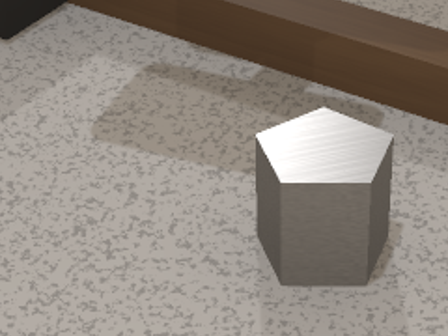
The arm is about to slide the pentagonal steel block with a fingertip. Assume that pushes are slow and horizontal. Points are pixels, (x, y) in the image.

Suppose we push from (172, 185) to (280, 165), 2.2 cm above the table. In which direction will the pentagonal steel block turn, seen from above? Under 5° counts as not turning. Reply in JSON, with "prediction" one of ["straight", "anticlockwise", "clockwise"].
{"prediction": "clockwise"}

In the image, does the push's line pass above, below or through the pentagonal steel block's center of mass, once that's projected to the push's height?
Above it
